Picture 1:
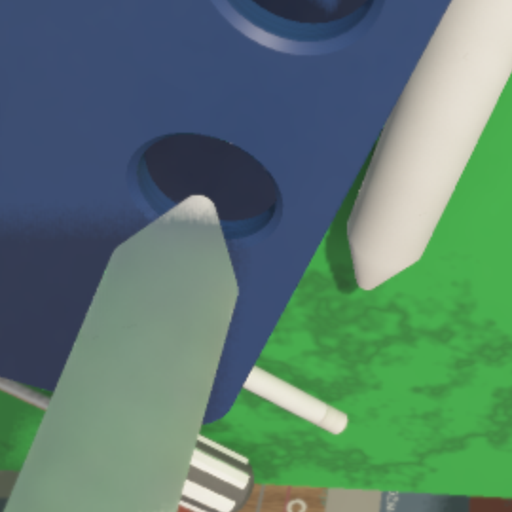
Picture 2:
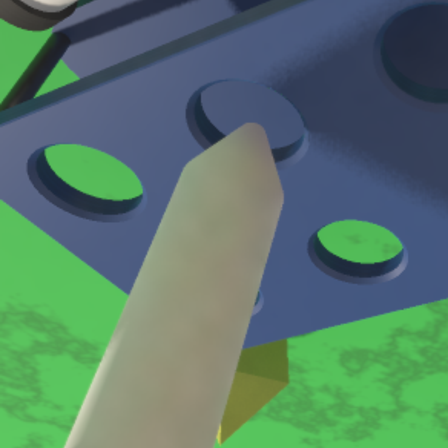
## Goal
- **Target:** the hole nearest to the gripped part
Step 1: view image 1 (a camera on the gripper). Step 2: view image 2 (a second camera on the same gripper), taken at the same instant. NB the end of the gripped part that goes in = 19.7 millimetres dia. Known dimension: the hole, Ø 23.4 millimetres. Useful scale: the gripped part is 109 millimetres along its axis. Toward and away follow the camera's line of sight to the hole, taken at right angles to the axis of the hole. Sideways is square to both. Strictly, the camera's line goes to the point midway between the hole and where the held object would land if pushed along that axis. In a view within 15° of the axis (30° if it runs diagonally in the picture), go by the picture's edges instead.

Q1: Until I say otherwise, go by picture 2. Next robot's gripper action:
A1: It's lined up and straight, so push it straight in.
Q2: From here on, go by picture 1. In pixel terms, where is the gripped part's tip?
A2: (200, 205)
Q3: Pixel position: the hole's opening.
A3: (205, 195)
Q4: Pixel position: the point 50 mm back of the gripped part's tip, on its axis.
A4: (115, 451)
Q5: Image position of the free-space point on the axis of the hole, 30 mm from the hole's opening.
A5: (160, 327)
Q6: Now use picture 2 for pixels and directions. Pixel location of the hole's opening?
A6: (248, 128)
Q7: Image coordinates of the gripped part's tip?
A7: (253, 131)
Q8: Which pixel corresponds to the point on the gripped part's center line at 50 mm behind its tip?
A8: (185, 324)
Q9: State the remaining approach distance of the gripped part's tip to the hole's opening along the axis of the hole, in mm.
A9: 1 mm
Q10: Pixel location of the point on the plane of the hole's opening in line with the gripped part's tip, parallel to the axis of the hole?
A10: (255, 127)
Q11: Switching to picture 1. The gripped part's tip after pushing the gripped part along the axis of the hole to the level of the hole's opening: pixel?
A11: (202, 200)
